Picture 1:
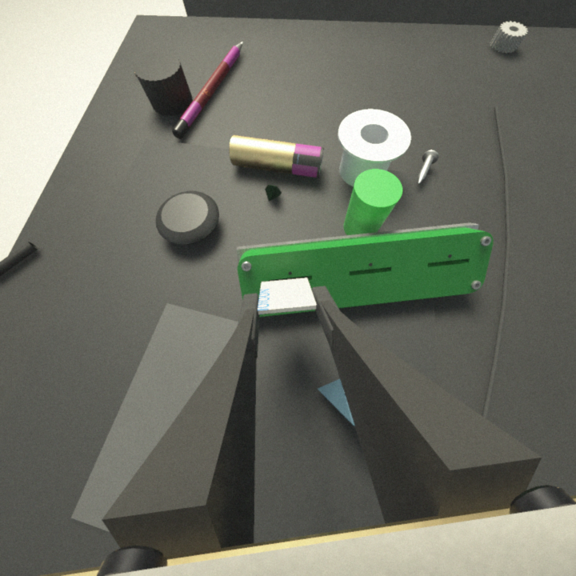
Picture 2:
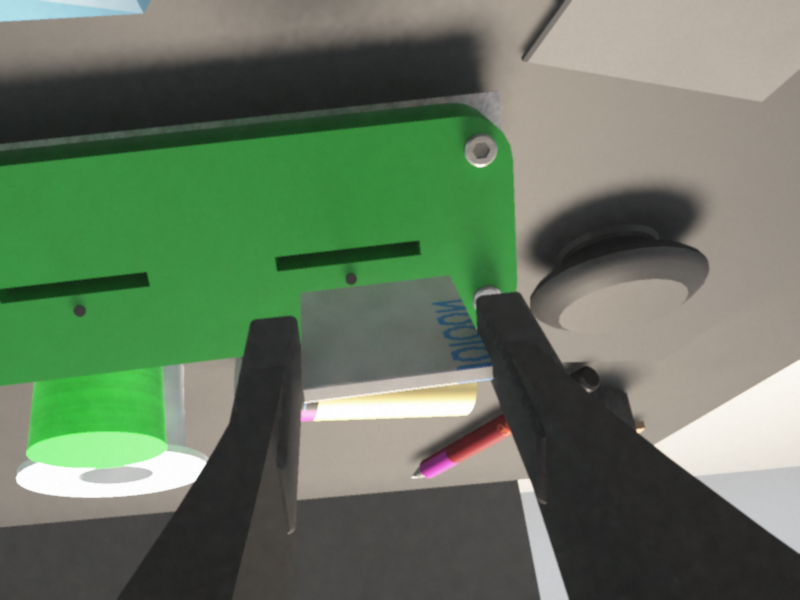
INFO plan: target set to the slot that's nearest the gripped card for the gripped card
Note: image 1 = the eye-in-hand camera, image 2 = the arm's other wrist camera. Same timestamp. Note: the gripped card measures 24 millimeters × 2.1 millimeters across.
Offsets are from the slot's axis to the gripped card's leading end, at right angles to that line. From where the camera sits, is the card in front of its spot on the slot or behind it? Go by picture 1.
in front
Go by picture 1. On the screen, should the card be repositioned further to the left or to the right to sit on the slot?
It should be repositioned further to the right.
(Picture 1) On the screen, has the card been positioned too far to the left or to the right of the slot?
It has been positioned too far to the left.
